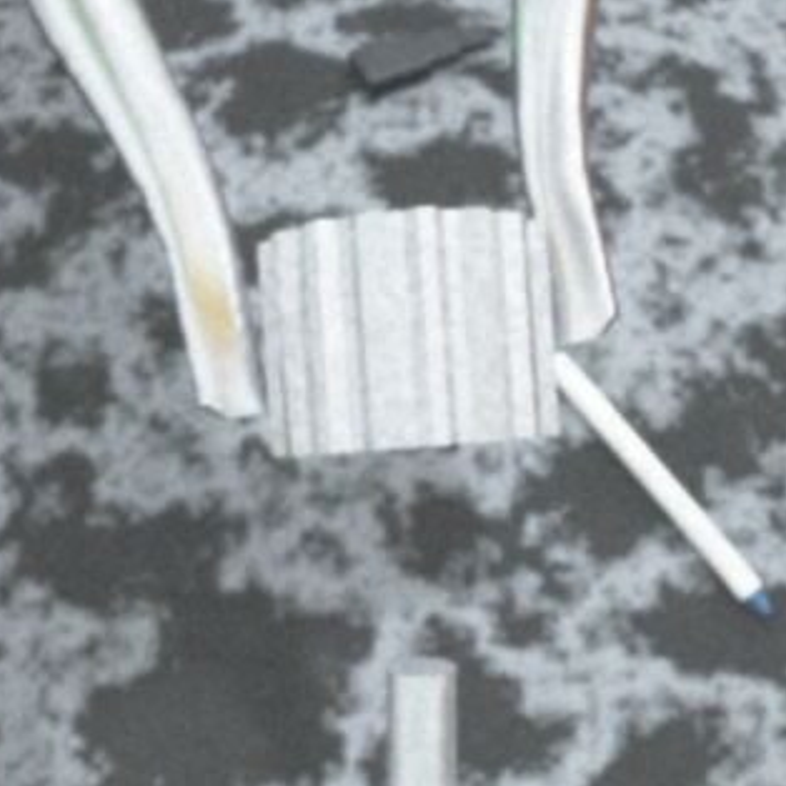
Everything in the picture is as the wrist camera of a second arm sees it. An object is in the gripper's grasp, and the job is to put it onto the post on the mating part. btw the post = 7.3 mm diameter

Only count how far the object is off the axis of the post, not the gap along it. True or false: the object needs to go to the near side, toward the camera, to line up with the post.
True
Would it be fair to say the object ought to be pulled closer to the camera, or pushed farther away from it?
pulled
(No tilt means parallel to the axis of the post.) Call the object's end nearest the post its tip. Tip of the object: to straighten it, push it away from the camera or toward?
Away
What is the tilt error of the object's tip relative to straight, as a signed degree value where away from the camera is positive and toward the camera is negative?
-3°
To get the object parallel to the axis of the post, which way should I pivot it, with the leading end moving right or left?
Left
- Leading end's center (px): (416, 443)
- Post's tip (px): (421, 667)
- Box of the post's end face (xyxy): [386, 657, 456, 677]
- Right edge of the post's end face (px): (456, 667)
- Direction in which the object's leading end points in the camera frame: [0.07, 0.98, 0.17]
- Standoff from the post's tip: 0.0230 m
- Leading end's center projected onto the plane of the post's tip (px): (415, 660)
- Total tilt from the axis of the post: 6 degrees
